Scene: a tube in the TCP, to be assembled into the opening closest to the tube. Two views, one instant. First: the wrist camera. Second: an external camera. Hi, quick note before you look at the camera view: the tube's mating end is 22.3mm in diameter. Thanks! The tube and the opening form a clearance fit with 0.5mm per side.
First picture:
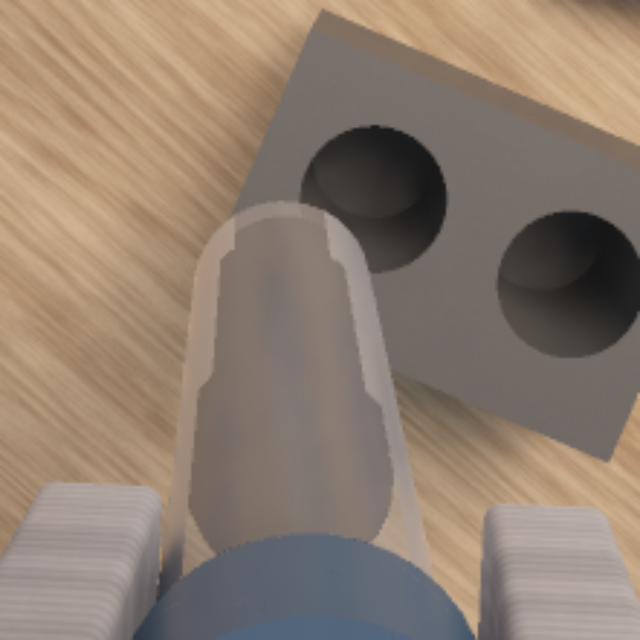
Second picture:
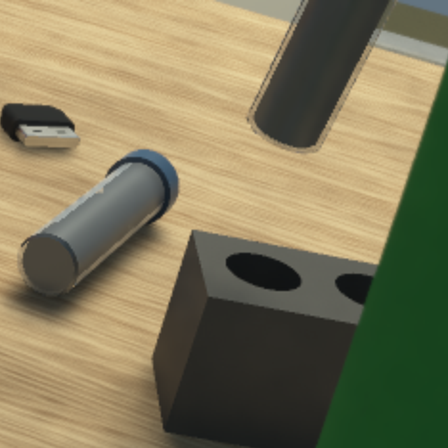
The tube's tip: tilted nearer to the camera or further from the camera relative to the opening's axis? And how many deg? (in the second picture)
Further, 2 degrees

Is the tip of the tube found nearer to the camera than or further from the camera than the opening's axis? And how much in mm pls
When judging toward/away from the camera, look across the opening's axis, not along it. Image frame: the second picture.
Nearer, 9 mm

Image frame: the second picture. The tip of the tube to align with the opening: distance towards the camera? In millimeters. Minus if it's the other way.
-9

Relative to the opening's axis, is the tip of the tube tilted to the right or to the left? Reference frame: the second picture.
Left

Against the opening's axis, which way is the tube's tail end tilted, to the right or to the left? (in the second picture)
Right
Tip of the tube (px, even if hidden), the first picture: (282, 284)
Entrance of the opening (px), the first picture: (373, 199)
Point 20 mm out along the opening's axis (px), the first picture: (373, 226)
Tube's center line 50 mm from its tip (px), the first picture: (290, 473)
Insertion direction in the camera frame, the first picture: [0.01, -0.01, 1.00]
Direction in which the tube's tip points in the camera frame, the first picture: [-0.07, -0.12, 0.99]
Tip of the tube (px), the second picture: (282, 134)
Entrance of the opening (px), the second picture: (263, 271)
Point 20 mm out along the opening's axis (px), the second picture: (284, 210)
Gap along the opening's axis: 44 mm
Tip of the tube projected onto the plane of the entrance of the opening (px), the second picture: (234, 275)
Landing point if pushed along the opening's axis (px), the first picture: (300, 213)
